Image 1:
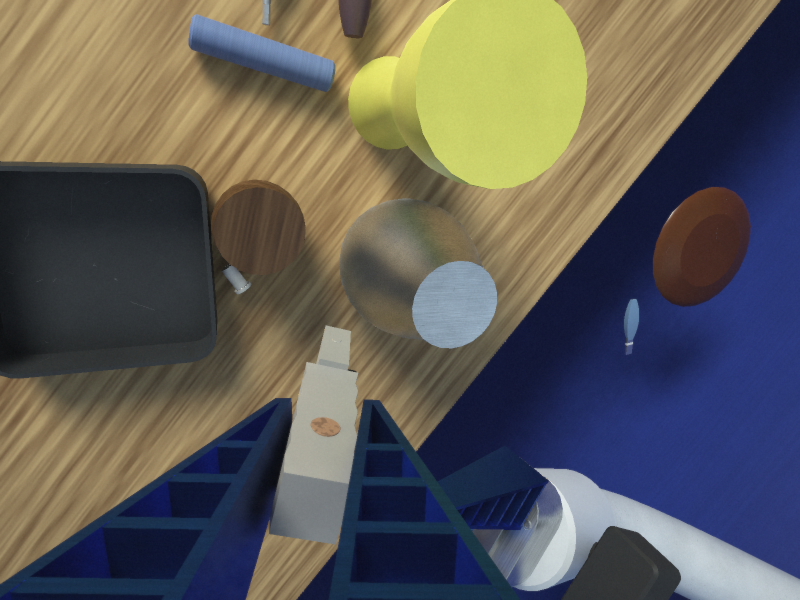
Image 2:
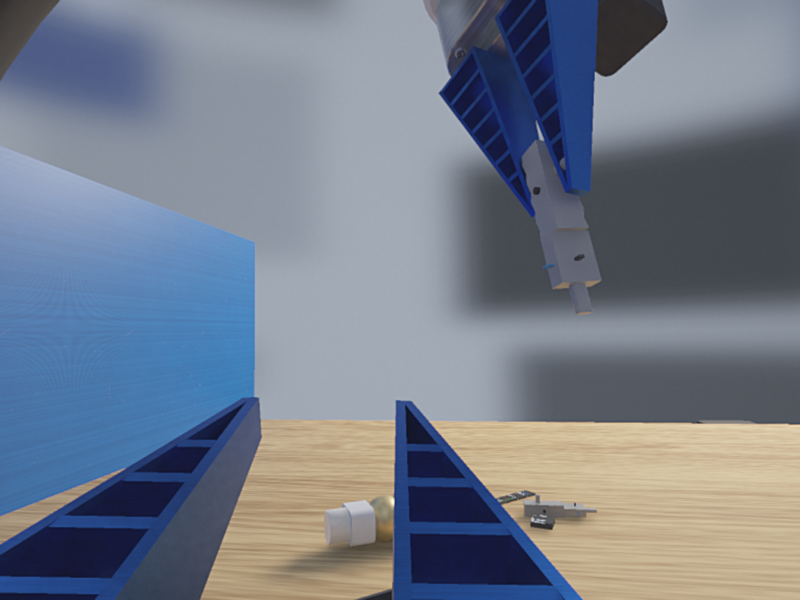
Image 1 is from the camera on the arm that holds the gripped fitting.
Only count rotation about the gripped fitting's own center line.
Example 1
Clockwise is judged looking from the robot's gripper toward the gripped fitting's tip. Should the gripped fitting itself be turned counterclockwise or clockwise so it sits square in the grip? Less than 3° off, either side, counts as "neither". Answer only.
Counterclockwise
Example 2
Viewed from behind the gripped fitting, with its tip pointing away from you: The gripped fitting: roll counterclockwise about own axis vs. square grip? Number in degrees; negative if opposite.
-14
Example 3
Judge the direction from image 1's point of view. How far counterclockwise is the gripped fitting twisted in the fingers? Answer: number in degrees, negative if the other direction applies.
-14
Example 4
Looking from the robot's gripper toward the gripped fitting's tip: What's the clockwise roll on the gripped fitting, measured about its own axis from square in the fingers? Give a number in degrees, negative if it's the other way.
14
